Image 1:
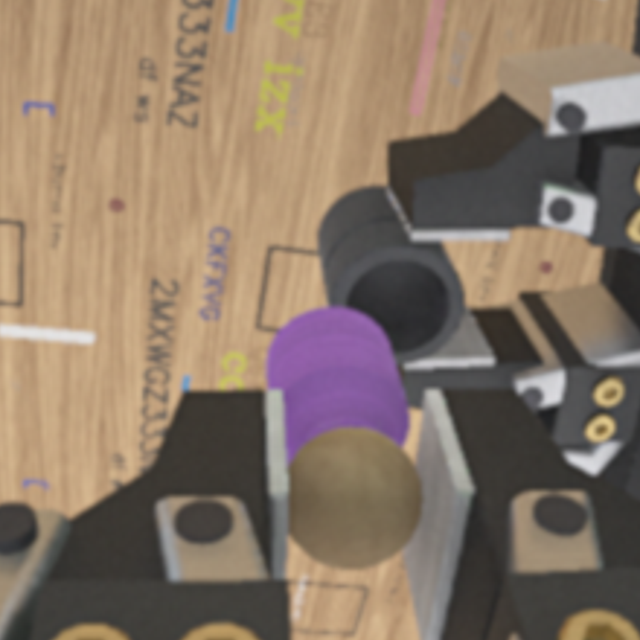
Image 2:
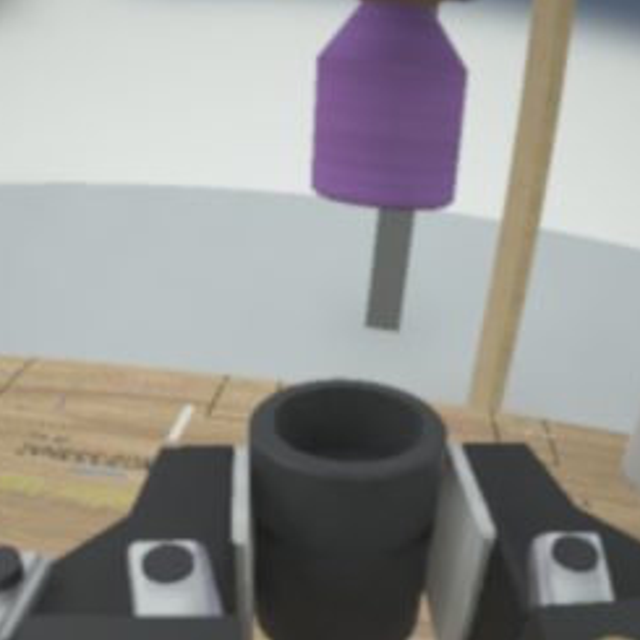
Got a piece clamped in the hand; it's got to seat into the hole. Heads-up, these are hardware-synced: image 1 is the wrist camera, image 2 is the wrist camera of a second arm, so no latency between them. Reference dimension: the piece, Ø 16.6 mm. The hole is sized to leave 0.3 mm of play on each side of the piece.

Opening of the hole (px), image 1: (398, 308)
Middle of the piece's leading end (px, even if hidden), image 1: (329, 361)
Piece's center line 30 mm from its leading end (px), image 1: (352, 506)
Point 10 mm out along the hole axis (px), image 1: (408, 339)
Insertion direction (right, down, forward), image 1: [-0.04, -0.64, 0.77]
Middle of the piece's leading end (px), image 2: (382, 195)
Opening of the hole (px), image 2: (348, 421)
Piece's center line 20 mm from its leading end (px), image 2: (395, 25)
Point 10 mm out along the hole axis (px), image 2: (352, 338)
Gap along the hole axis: 23 mm
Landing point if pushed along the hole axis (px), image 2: (372, 371)
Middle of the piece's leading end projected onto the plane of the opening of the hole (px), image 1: (317, 285)
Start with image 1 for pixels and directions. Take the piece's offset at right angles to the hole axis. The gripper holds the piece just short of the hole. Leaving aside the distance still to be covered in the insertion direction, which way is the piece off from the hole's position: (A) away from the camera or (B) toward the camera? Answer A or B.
B
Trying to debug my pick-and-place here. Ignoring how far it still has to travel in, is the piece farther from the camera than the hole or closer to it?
Closer
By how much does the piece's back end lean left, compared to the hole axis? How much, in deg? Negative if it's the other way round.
-1
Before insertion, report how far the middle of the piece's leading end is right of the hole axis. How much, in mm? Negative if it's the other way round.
-12
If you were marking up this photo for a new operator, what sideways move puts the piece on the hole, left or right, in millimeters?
Right, 12 mm
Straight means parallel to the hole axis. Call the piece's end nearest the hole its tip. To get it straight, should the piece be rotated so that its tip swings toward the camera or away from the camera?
Toward the camera
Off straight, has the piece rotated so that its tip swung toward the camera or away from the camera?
Away from the camera
